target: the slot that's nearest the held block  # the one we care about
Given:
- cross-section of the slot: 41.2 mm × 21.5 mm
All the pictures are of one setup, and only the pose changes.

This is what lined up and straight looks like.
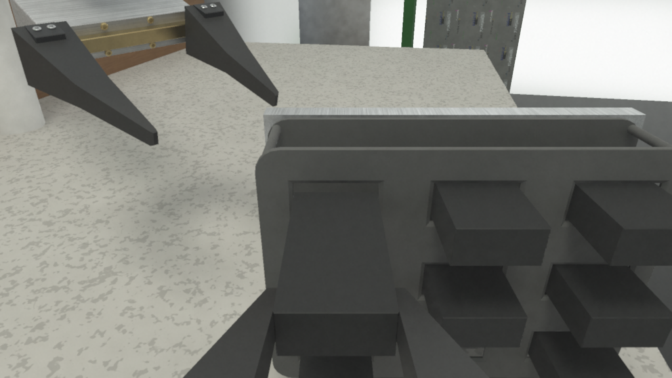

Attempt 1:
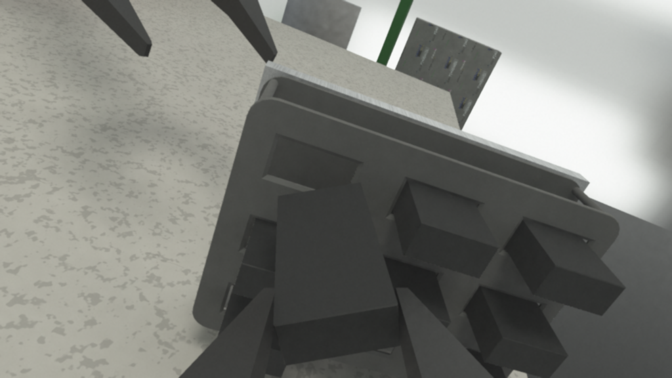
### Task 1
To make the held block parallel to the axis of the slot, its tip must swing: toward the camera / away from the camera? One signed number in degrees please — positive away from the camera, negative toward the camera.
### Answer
+1

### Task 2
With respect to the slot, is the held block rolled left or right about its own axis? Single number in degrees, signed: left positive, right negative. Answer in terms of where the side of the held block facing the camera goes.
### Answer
+28

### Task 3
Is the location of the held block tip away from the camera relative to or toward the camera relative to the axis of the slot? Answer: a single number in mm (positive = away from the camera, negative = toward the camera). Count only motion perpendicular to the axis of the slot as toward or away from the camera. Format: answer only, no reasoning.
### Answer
+10

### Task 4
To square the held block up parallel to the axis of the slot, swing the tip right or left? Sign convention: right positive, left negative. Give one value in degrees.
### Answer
+6
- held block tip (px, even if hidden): (322, 205)
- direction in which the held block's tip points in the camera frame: [-0.10, -0.49, 0.87]

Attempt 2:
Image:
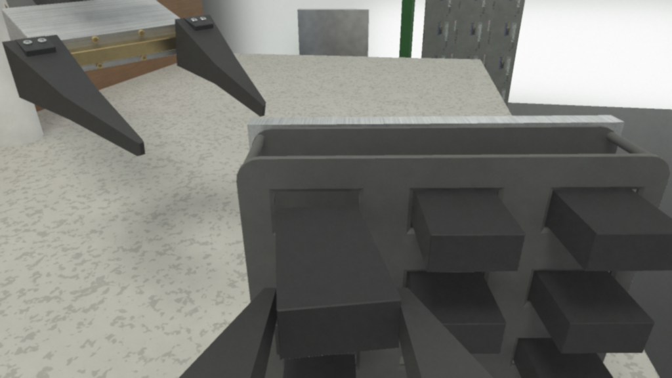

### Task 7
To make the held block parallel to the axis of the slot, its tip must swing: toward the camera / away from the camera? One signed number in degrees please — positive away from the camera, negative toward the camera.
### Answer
-6

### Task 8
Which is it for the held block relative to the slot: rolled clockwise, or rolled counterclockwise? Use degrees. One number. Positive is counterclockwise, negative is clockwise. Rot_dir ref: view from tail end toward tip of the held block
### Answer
0

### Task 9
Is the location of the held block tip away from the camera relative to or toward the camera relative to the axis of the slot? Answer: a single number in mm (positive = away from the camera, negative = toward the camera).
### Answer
+3

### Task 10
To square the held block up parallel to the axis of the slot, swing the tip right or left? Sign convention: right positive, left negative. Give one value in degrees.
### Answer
+7
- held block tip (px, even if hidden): (316, 223)
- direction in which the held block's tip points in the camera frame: [-0.14, -0.35, 0.93]

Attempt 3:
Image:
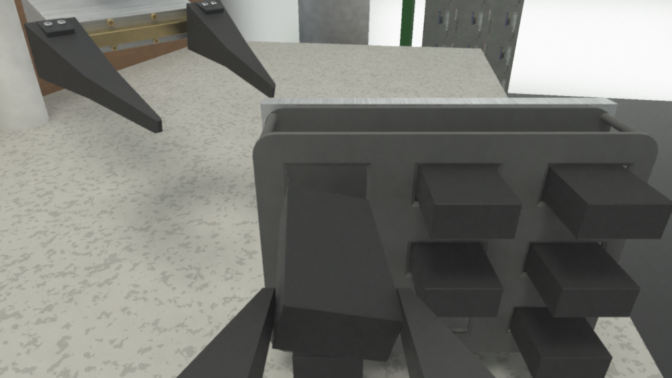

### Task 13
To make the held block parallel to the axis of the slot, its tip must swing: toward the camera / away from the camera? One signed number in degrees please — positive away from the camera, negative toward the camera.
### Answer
0

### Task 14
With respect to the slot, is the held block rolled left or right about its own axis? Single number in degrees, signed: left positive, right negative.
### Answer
-14

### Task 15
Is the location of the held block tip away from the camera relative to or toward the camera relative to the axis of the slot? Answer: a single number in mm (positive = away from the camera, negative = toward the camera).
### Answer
0

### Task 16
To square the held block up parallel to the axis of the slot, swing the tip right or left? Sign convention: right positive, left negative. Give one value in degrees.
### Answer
+5
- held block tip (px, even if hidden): (324, 209)
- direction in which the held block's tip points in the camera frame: [-0.08, -0.46, 0.88]

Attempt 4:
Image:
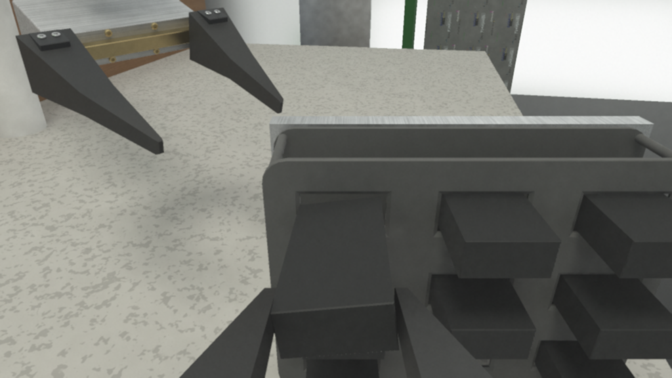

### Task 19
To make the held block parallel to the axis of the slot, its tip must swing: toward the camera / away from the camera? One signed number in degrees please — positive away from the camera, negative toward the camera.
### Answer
-4

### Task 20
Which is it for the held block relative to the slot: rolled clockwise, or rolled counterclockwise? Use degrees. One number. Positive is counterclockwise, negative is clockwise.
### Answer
+8

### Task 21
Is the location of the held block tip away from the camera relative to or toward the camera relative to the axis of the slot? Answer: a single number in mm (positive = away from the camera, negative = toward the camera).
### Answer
+1

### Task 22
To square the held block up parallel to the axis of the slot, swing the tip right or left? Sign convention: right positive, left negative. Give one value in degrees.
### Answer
-2
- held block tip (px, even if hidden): (342, 218)
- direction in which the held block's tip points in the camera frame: [0.04, -0.39, 0.92]

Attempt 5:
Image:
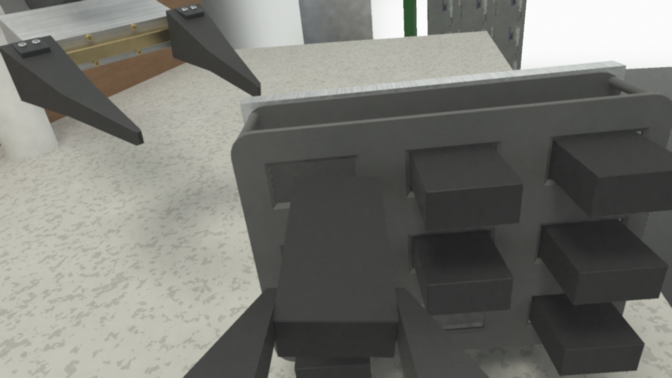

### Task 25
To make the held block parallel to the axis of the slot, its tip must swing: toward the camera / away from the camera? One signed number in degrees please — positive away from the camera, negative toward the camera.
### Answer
+8

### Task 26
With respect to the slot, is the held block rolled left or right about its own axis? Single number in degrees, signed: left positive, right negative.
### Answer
-6

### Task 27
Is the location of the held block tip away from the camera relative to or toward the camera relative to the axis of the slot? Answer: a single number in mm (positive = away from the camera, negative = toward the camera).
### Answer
-1
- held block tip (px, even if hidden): (336, 192)
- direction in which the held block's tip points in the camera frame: [0.01, -0.58, 0.81]
